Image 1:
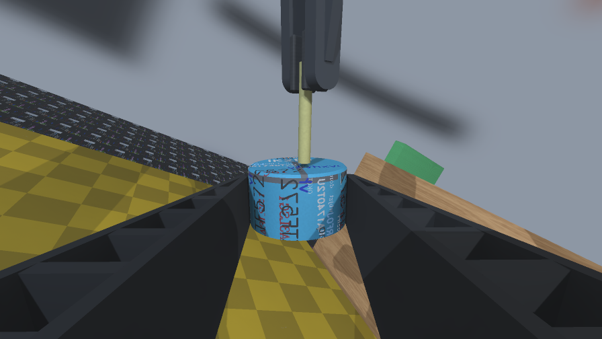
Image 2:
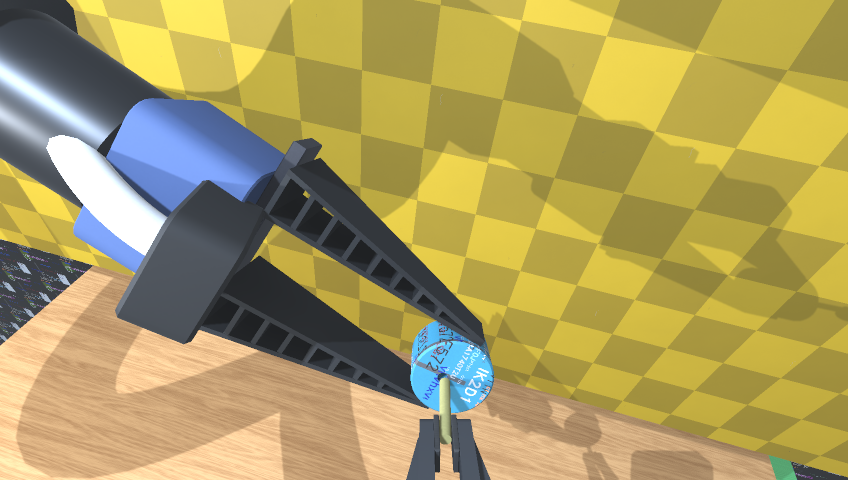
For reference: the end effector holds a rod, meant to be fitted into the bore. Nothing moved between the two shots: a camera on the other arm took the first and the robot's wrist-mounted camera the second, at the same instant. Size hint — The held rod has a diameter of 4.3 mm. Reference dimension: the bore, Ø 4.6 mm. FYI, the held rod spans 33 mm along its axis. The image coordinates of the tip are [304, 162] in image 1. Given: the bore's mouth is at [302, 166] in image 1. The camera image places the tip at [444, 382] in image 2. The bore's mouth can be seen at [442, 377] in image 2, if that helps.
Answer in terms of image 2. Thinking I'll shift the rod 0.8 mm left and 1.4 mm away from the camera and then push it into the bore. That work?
Not yet. That move goes the wrong way. Swing the rod's rear end 2° right, pivoting on its tip. Move the rod 0.8 mm left and 1.4 mm toward the camera. Then slide it straight in.
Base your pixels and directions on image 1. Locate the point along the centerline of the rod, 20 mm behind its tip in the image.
[305, 103]
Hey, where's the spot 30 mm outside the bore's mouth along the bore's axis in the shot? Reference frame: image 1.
[301, 75]
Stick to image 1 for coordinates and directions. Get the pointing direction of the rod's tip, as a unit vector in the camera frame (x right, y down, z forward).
[-0.02, 0.97, 0.23]
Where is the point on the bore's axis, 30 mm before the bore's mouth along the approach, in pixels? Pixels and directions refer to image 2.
[446, 428]
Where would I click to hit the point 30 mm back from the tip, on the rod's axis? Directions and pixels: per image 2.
[445, 433]
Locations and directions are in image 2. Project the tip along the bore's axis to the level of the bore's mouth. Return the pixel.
[444, 380]
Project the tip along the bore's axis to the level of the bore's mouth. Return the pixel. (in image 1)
[304, 165]
